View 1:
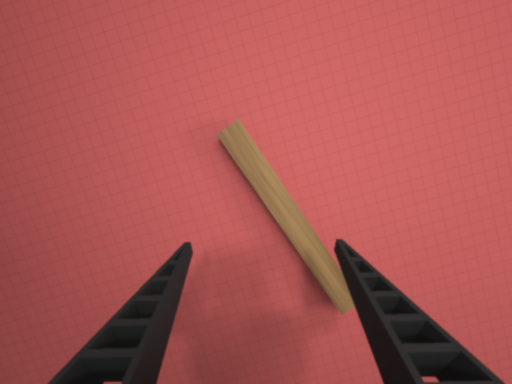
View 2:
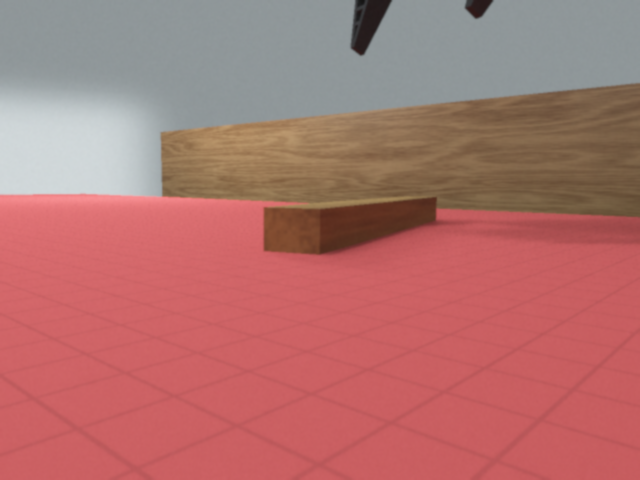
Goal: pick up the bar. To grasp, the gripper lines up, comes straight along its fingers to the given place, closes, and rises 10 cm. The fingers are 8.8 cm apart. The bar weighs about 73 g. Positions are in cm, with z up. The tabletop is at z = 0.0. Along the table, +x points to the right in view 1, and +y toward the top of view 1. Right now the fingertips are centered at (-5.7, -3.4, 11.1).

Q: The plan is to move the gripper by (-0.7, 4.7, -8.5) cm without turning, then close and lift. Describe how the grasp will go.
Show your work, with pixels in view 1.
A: Open fingertips: (209, 171) and (298, 169)
Their height above the table: 2.6 cm
Way in: clear.
Between the pads: nothing. They close 0.6 cm short of it.
Answer: The fingers miss it, and close on air.
